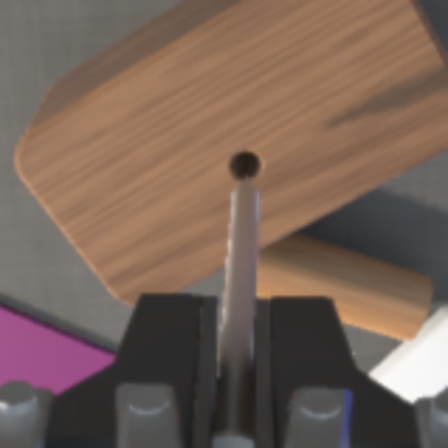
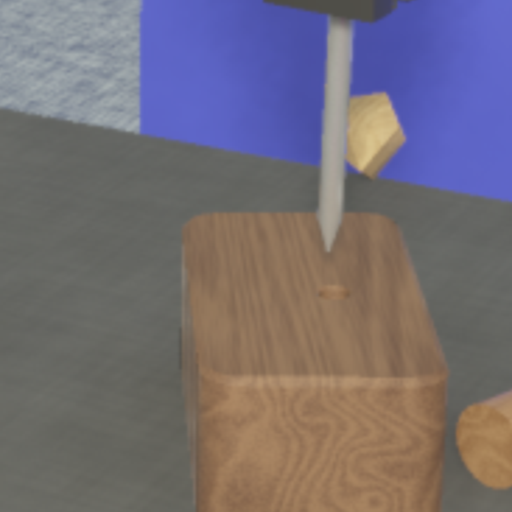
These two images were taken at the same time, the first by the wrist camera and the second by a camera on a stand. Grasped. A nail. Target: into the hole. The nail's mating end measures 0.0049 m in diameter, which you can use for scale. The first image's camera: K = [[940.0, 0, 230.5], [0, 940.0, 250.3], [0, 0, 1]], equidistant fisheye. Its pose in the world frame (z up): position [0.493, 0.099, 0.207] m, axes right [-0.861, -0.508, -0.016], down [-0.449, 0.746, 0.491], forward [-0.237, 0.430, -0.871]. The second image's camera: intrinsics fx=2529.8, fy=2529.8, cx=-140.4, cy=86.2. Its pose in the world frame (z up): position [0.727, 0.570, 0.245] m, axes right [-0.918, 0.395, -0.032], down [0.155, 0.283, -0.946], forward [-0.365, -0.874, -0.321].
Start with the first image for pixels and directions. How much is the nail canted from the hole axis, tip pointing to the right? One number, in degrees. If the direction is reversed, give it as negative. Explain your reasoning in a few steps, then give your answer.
Tip at (246, 178)
50 mm back along its center line: (238, 334)
If it were straight, that would be at (246, 324)
The difference has a component of 8.3 px to the left
At about 6.86 px/mm, that's 8.3 / 6.86 = 1.2 mm
Its back end leans asin(1.2 / 50) = 1° that way, so its tip points to the right
So: 1
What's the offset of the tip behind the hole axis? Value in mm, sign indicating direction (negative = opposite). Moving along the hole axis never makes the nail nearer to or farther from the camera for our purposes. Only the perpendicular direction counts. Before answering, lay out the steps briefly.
The first image: tip at (246, 178), hole at (246, 166)
The second image: tip at (328, 250), hole at (333, 292)
Let g be the gap along the axis, d the offset away from the first image's camera, and s the offset to the right in the first image
s ≈ 0.1 mm
In the first image it looks 2.3 mm out along the axis: 0.41 g + 0.91 d = 2.3
In the second image it looks 8.5 mm out along the axis: 0.92 g - 0.17 d + 0.36 s = 8.5
Solving: g = 8.9 mm, d = -1.5 mm
So: -1.5
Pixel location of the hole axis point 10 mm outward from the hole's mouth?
(246, 187)
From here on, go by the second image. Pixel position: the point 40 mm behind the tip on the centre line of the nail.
(338, 68)
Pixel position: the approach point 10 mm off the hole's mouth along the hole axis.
(334, 247)
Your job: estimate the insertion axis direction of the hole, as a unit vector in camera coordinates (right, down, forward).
[0.03, 0.95, 0.32]
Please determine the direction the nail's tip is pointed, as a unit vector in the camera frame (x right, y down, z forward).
[0.01, 0.93, 0.36]
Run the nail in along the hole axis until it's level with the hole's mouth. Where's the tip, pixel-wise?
(326, 291)
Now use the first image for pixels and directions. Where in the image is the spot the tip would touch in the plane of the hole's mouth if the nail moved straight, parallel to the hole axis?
(246, 159)
